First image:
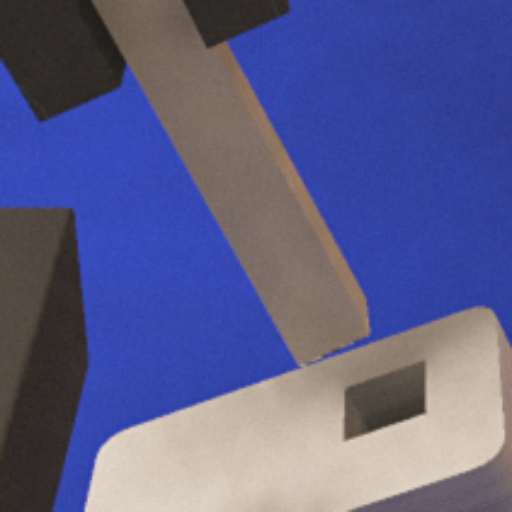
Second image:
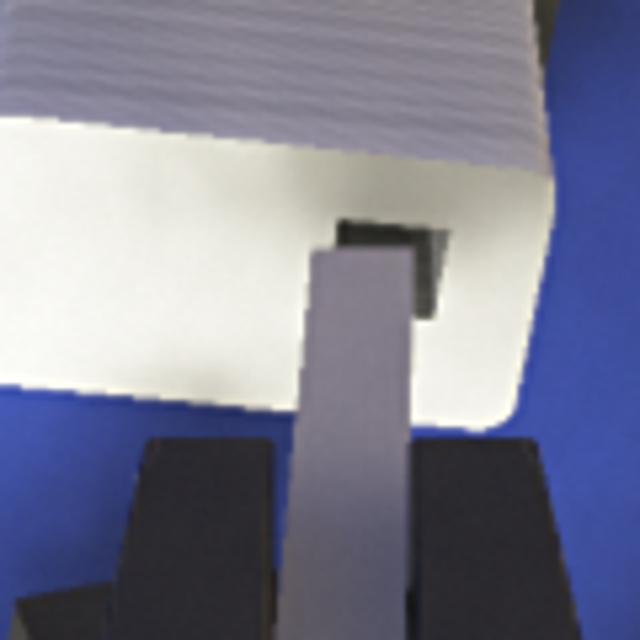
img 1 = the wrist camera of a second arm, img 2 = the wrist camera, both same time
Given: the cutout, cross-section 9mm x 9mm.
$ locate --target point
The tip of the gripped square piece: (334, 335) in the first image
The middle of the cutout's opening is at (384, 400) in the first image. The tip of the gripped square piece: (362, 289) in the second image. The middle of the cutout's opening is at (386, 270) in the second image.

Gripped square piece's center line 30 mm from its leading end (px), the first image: (196, 85)
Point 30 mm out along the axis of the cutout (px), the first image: (259, 162)
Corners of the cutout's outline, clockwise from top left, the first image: (345, 387), (425, 359), (426, 413), (342, 442)
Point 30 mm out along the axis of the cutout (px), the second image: (393, 515)
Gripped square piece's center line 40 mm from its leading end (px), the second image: (345, 601)
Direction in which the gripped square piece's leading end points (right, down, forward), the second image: [0.04, -0.49, 0.87]
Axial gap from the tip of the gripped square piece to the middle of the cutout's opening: 7.3 mm
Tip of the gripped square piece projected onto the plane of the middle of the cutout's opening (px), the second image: (362, 235)
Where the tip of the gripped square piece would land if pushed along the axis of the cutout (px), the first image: (363, 389)
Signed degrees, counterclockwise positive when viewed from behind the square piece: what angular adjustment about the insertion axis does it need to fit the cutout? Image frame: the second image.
-7
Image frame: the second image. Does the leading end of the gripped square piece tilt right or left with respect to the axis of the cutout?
Right
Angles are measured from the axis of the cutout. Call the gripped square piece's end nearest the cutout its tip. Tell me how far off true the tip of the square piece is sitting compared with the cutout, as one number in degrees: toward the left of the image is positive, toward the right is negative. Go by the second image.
-2°
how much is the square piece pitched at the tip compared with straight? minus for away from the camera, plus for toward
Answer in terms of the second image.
-6°
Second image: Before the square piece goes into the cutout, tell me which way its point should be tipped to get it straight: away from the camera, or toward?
Toward
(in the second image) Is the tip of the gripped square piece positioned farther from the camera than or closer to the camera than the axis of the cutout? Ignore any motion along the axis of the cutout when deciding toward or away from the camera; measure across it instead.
Closer
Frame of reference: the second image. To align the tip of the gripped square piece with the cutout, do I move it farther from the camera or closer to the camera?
Farther
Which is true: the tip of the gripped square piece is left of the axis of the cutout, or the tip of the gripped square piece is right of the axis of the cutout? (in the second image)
Left
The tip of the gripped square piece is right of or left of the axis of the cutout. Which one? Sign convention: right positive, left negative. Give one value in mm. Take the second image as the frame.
-1.9
